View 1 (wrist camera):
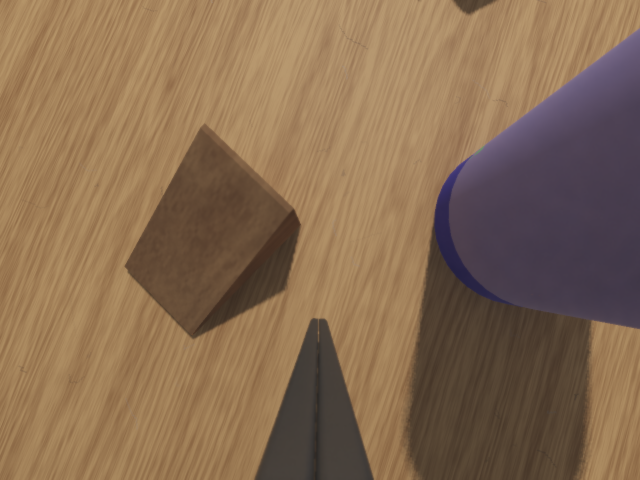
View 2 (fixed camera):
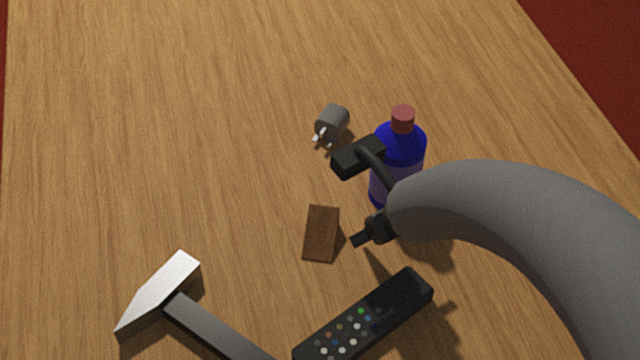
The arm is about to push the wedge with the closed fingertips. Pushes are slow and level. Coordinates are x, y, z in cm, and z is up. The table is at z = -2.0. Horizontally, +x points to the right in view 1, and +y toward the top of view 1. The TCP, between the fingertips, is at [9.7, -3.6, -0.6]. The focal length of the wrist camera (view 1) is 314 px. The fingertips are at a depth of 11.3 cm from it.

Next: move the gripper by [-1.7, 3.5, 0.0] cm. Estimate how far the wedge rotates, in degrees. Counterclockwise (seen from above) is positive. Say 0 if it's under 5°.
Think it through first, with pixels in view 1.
The push goes from [318, 322] to [271, 226].
In view 1, it goes mostly up.
The center of mass is at [221, 226].
The push's line passes right of the center of mass.
Pushing up, right of the center of mass, turns it counterclockwise.
Answer: 11
